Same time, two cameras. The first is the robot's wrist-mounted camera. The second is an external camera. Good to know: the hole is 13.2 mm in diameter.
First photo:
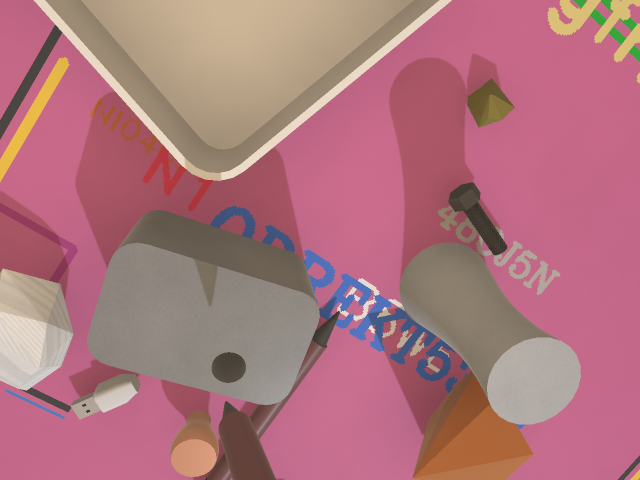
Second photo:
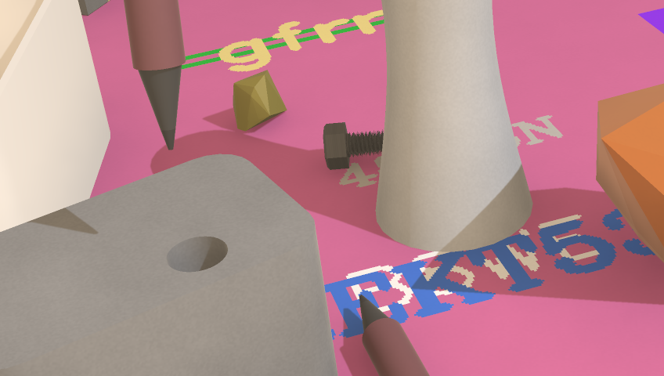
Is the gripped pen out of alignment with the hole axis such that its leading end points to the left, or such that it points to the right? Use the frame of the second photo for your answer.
Left
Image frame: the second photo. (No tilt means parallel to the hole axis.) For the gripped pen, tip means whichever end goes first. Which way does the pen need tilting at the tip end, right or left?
Right
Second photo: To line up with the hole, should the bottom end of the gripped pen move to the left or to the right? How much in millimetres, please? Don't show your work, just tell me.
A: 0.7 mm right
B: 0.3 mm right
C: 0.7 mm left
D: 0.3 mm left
A
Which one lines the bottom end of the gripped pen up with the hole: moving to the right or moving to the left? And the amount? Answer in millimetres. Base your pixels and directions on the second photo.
0.7 mm right
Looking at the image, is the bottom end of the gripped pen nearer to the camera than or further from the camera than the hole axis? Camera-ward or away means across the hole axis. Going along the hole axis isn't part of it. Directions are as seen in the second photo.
Further
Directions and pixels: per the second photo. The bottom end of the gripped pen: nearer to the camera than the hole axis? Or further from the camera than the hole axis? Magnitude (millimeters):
0.8 mm further
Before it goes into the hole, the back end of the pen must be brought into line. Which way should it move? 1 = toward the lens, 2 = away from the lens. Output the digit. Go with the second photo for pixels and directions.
1
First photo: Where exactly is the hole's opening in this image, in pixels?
[228, 367]
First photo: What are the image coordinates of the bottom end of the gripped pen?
[226, 402]
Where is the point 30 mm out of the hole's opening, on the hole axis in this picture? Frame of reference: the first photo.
[226, 413]
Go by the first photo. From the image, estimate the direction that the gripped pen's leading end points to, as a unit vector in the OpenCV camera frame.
[-0.32, -0.16, 0.94]
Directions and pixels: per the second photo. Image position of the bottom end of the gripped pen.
[170, 149]
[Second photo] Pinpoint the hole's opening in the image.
[197, 253]
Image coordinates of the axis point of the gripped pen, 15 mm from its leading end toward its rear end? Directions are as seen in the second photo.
[161, 77]
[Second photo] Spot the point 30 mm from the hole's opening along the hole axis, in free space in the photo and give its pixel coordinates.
[170, 130]
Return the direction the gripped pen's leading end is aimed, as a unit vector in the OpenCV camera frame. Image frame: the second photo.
[0.09, 0.94, 0.32]
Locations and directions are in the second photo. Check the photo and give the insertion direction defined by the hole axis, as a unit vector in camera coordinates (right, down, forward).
[0.12, 0.85, 0.52]
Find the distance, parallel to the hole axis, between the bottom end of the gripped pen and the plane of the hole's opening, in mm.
25.5 mm
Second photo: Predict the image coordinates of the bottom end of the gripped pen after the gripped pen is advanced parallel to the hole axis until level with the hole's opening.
[193, 252]
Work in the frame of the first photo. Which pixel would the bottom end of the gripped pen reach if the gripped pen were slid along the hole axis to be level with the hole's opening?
[228, 365]
